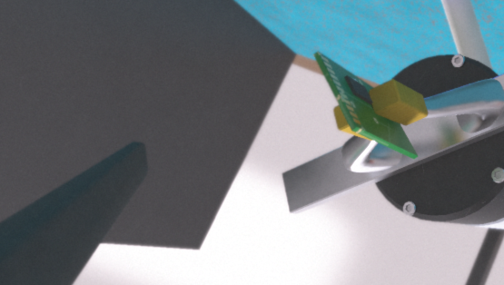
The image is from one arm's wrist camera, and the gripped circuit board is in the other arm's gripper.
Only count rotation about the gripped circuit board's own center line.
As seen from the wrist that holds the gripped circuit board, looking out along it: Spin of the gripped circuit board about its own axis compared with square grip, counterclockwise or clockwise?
Clockwise

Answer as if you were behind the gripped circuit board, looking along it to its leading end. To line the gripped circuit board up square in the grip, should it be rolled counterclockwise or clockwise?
Counterclockwise

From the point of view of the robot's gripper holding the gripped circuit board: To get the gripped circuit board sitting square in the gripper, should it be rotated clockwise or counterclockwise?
Counterclockwise

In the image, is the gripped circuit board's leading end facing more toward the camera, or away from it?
Toward

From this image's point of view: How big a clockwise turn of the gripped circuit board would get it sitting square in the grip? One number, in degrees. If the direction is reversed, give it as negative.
12.7
